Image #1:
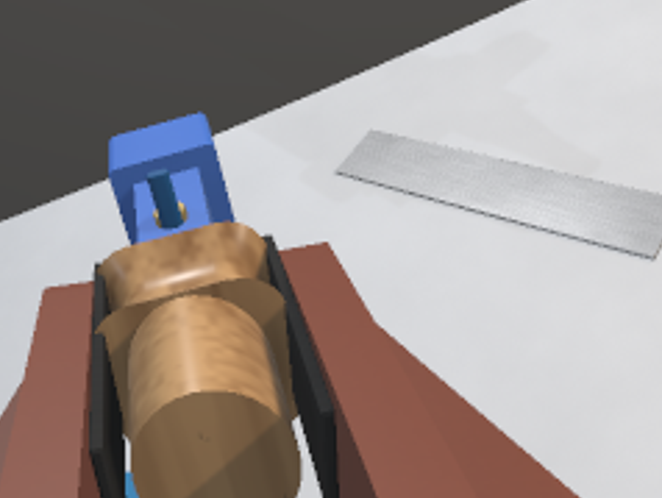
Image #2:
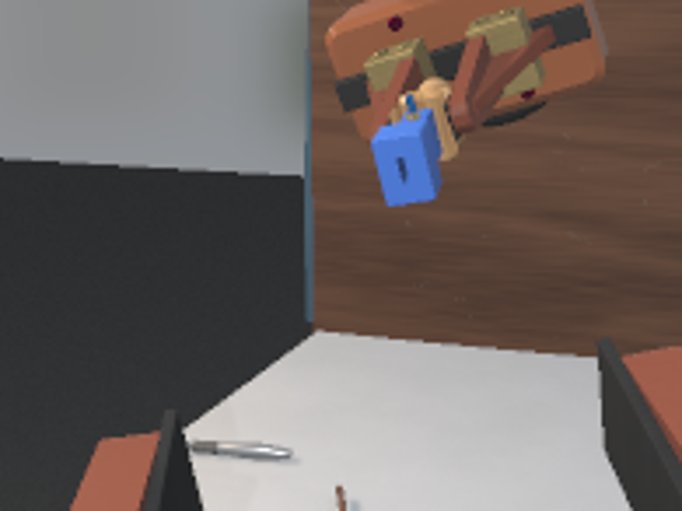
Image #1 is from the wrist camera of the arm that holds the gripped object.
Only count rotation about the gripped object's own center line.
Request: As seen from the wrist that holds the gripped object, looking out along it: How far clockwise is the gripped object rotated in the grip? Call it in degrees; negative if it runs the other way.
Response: -7
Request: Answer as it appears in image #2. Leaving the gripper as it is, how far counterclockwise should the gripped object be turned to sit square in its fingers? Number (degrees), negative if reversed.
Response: +7
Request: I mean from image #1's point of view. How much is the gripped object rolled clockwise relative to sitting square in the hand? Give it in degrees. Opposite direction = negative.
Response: -7
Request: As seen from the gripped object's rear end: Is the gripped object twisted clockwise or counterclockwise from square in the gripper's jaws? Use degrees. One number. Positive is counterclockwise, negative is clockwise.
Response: +7
